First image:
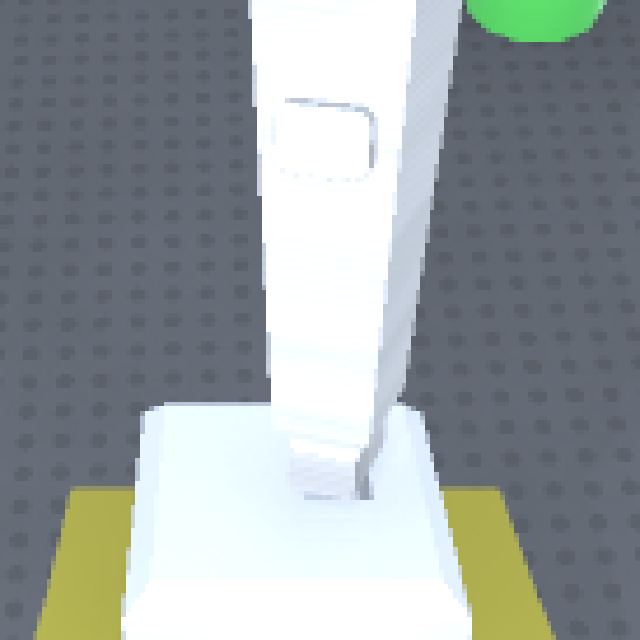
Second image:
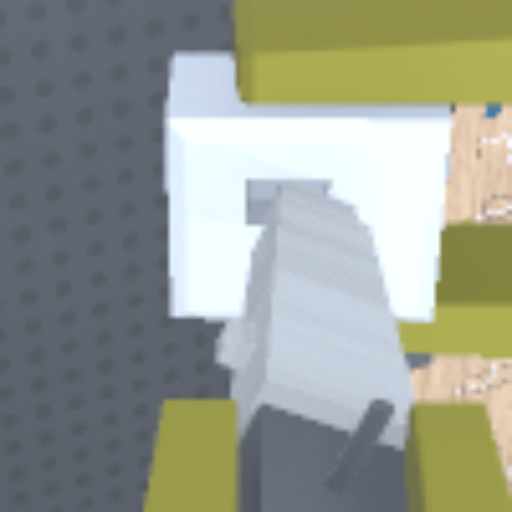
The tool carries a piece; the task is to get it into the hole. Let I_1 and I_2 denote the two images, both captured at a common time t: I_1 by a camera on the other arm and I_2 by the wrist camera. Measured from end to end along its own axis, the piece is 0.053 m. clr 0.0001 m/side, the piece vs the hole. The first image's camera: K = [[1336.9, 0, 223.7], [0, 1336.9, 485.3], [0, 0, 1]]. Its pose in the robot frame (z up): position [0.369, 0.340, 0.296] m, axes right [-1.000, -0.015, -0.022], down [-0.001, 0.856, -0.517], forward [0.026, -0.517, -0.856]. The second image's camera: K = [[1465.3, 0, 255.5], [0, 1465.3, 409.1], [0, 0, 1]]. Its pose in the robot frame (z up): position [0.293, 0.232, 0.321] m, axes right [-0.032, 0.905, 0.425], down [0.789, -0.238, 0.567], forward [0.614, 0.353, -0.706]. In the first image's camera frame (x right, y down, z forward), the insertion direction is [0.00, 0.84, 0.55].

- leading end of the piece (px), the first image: (336, 468)
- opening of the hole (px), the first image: (334, 471)
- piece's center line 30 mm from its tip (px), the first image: (360, 37)
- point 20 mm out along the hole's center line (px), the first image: (348, 210)
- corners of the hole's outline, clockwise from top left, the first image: (298, 443), (363, 443), (373, 500), (303, 500)
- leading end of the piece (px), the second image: (309, 211)
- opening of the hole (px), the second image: (287, 202)
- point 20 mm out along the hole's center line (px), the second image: (289, 318)
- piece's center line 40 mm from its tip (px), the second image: (320, 483)
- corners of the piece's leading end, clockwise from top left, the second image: (282, 177), (356, 204), (335, 244), (263, 218)
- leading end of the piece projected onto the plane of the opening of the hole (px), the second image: (309, 203)
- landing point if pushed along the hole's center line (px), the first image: (335, 486)
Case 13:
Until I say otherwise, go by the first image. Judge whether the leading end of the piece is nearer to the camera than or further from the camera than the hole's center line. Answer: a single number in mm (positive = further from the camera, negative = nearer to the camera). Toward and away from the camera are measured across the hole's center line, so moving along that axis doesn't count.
-2.0
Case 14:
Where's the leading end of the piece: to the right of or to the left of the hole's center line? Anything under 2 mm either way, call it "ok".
ok
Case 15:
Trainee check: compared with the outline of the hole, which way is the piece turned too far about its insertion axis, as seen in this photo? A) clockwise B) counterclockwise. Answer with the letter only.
A
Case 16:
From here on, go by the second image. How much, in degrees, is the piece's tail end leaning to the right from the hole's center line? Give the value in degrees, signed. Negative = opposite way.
0
